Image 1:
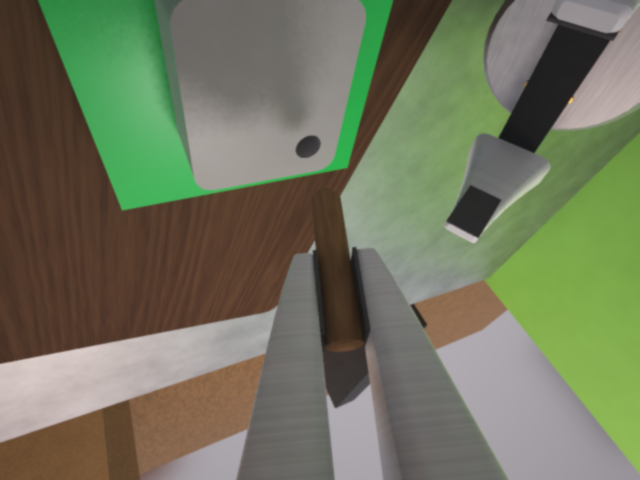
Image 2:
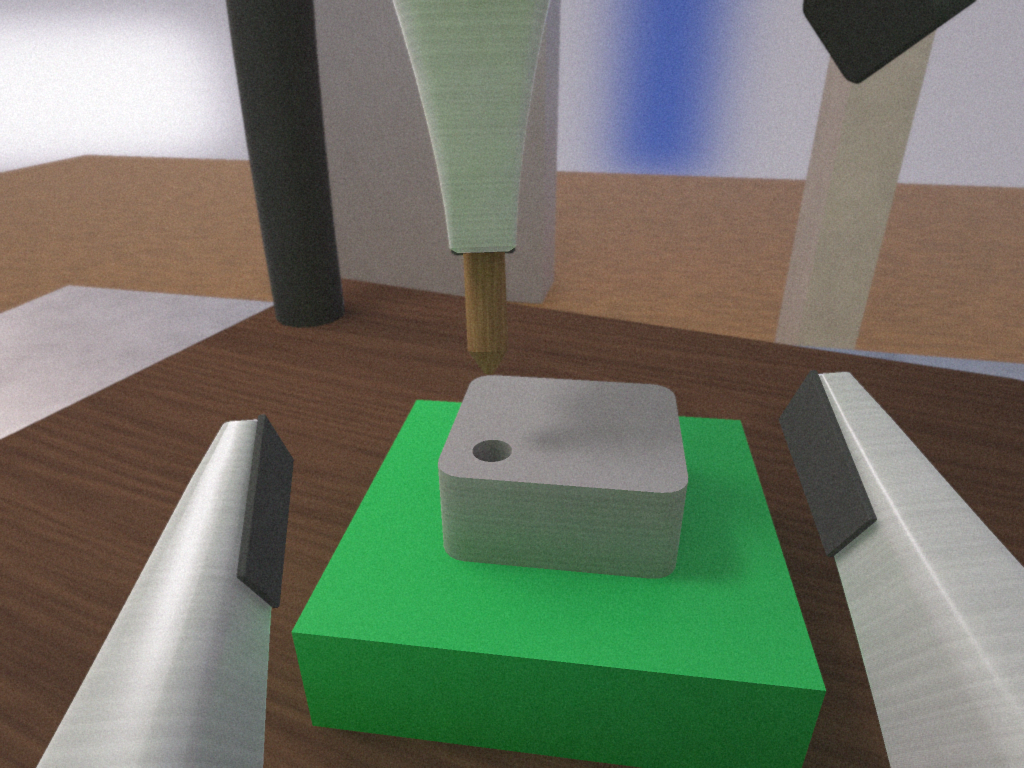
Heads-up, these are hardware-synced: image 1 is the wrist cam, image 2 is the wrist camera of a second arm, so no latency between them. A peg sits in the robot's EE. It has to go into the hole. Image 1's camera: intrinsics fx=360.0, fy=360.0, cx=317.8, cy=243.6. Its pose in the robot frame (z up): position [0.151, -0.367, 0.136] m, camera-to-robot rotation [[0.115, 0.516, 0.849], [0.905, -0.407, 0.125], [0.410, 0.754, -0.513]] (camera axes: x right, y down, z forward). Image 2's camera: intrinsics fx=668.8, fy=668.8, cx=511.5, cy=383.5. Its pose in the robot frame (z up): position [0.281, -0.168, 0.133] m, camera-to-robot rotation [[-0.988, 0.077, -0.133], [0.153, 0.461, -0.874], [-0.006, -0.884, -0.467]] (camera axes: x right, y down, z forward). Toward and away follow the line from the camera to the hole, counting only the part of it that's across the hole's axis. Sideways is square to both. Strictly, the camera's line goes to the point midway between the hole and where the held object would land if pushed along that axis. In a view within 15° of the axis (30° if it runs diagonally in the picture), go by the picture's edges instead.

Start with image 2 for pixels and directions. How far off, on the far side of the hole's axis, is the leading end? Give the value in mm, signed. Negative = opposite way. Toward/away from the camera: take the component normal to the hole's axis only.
3.5

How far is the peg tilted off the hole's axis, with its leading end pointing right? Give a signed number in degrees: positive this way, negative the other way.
1.1

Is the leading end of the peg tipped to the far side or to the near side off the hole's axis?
near side

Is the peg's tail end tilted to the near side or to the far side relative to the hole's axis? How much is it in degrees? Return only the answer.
far side, 19.1°
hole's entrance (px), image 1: [308, 147]
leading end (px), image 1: [324, 187]
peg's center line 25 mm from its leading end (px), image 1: [330, 239]
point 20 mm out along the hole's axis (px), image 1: [327, 177]
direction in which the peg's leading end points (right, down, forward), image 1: [-0.09, -0.84, 0.54]
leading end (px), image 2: [489, 374]
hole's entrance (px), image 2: [492, 450]
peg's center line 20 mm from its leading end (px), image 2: [486, 303]
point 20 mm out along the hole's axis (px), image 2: [490, 391]
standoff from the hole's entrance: 24.0 mm
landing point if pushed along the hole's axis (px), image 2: [491, 444]
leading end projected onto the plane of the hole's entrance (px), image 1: [300, 149]
